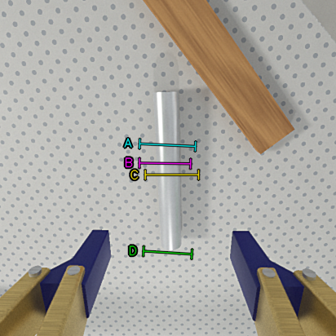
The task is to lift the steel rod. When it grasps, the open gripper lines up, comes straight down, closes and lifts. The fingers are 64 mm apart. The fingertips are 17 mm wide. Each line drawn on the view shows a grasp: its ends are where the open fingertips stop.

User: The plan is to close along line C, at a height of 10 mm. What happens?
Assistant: It's held firmly, and lifts cleanly.
